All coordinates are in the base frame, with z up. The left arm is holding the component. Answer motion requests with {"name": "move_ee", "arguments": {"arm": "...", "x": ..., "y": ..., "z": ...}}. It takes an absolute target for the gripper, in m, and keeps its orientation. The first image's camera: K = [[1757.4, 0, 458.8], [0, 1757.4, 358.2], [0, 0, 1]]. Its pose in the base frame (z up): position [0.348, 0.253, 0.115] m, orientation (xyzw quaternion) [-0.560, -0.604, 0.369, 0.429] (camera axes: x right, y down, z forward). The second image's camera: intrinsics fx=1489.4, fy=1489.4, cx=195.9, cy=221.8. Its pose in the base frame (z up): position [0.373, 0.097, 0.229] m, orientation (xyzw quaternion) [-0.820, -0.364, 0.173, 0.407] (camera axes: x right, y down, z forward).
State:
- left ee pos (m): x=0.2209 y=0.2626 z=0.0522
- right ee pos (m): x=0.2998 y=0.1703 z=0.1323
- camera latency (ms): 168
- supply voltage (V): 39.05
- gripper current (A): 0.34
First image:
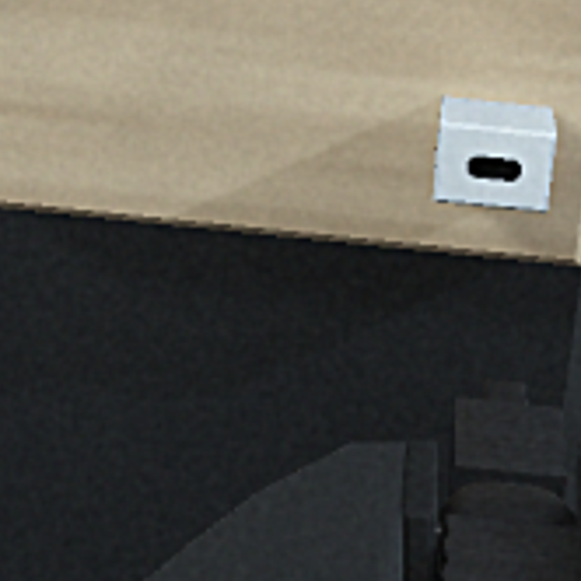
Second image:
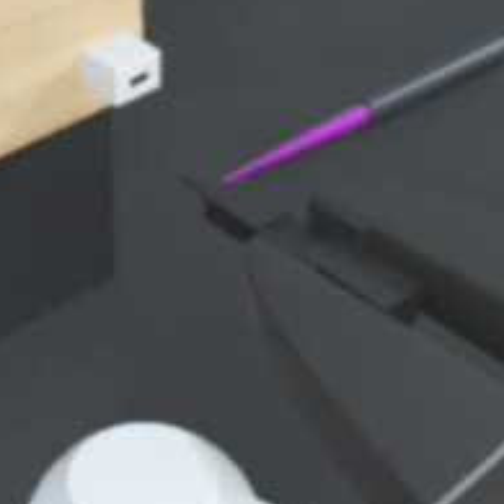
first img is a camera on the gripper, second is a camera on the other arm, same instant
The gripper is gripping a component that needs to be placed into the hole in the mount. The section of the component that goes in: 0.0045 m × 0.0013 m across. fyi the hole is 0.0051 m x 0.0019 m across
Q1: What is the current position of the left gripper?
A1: x=0.2209 y=0.2626 z=0.0522
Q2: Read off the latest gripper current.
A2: 0.34 A
